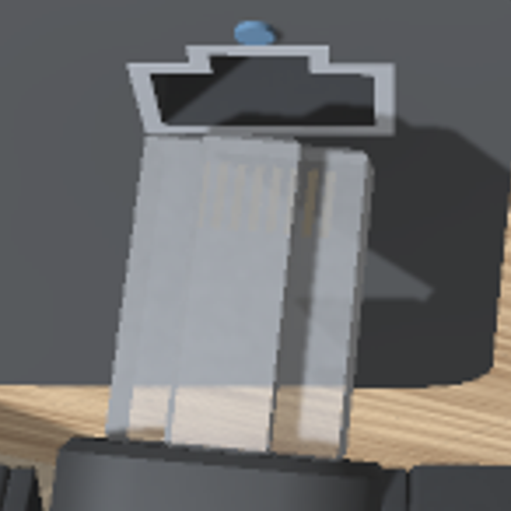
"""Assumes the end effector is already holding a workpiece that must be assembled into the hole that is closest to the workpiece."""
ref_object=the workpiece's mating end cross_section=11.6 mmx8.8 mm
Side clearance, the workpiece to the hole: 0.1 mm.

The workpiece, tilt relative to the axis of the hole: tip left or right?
right

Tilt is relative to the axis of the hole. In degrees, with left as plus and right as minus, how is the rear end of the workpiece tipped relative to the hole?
+3°

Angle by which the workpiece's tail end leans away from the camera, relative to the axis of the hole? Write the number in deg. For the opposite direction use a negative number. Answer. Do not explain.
+16

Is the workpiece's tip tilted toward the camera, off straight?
Yes.

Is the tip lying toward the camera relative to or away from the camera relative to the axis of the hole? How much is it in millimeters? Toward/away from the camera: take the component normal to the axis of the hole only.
away, 0.7 mm
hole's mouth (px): [265, 99]
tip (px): [263, 149]
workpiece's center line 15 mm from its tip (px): [228, 450]
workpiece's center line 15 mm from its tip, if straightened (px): [245, 440]
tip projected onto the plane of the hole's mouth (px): [266, 105]
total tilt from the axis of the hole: 16°
